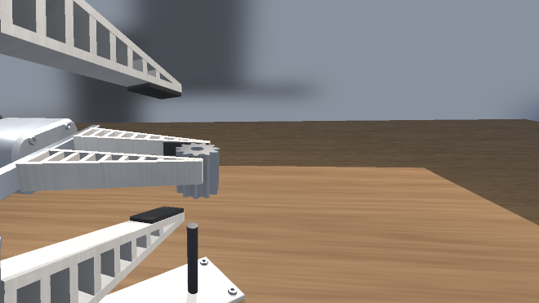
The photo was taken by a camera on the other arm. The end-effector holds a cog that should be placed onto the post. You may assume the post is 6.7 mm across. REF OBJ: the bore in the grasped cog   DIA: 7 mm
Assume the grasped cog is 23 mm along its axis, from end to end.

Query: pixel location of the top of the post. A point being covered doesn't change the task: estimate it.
(192, 225)
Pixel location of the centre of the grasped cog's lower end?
(197, 189)
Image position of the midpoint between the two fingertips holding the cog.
(206, 160)
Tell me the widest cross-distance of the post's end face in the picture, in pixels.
11
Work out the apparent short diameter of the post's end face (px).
6
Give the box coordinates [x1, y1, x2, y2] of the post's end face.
[186, 222, 197, 228]
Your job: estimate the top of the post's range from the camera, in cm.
18.2 cm
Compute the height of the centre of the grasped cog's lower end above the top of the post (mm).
27
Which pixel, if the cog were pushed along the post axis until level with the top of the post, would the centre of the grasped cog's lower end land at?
(197, 233)
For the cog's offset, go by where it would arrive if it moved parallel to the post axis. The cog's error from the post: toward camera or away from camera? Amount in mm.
Toward camera, 8 mm.
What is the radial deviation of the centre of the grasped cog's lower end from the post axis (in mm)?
9
